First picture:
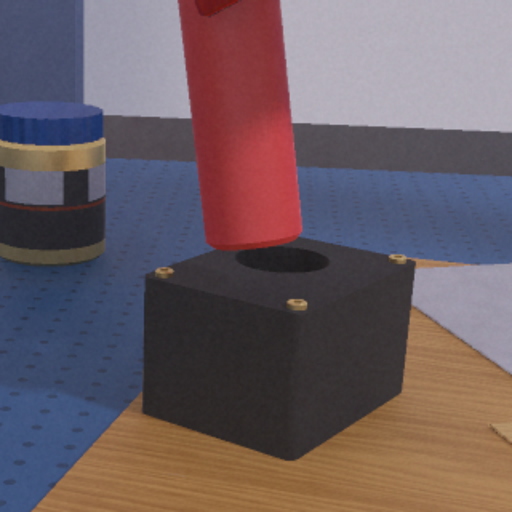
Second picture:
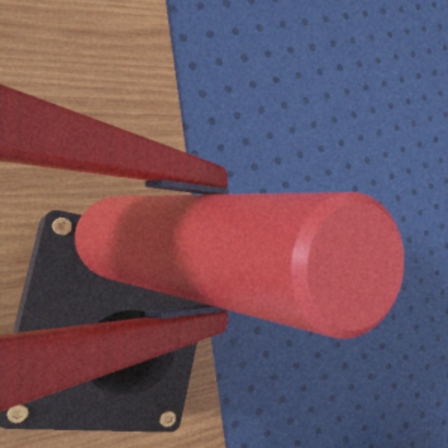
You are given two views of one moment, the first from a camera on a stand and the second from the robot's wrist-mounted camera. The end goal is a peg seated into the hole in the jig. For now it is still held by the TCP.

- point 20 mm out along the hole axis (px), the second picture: [140, 360]
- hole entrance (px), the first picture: [282, 259]
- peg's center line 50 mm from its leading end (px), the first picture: [236, 73]
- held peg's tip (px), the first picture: [254, 242]
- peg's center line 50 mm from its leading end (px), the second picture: [183, 245]
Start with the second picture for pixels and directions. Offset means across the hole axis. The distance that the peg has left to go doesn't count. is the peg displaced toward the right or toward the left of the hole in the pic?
toward the left
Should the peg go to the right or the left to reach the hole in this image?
The right
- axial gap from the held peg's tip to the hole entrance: 17 mm
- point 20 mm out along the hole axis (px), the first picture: [286, 201]
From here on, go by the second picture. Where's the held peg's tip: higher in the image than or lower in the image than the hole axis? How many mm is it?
higher, 43 mm
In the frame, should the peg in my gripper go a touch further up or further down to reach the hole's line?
down
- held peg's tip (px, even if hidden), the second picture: [119, 237]
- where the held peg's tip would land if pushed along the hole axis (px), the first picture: [251, 295]
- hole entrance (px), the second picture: [130, 352]
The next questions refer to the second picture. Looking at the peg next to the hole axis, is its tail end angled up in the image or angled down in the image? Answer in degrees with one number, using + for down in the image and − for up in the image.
3
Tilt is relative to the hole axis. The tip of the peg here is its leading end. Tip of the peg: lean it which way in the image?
Right
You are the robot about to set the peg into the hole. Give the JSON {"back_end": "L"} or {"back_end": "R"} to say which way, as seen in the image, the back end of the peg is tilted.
{"back_end": "R"}
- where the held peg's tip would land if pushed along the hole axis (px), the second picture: [112, 238]
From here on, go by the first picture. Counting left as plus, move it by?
-9 mm
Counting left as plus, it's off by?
9 mm
